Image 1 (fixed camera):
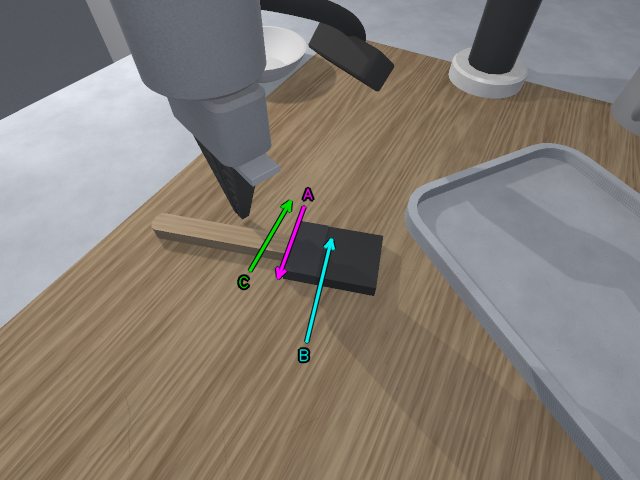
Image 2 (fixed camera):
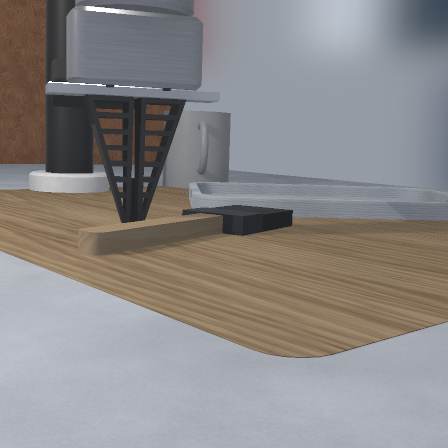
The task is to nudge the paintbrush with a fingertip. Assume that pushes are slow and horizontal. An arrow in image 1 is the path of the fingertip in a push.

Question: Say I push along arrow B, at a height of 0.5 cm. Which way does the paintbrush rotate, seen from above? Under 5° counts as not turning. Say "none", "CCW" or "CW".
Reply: CCW
